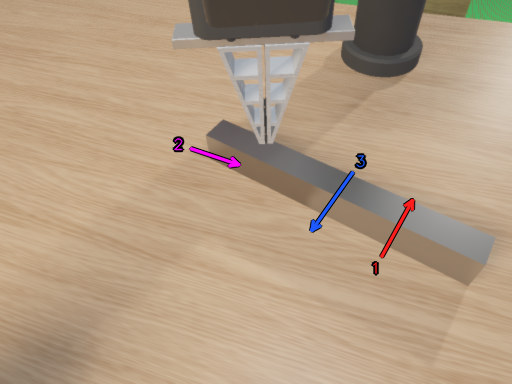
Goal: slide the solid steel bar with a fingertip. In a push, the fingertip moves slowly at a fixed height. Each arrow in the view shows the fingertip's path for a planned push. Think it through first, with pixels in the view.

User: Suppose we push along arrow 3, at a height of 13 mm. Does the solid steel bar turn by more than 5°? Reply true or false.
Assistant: Center of mass: (329, 191)
Path: (352, 172) to (311, 230)
Looking along the push, its line passes 6 mm left of the center of mass.
Pushing on the left turns it clockwise.
Answer: true
